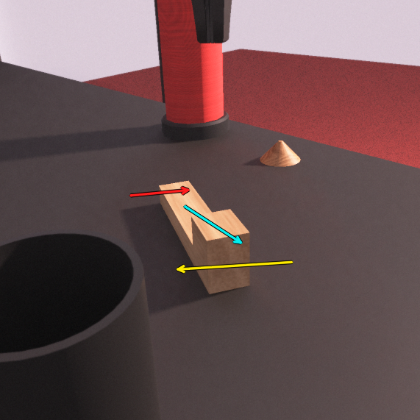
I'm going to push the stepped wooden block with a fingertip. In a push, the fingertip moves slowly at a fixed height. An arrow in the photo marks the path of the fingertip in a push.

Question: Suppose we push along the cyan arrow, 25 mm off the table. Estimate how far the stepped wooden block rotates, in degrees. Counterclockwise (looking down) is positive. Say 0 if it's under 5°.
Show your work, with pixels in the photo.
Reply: The push goes from (185, 206) to (240, 242).
In the photo, it goes mostly right.
The center of mass is at (201, 230). Projected to the push's height, it's at (201, 217).
The push's line passes through the center of mass.
Pushing right, through the center of mass, slides it with almost no turn.
Answer: 0
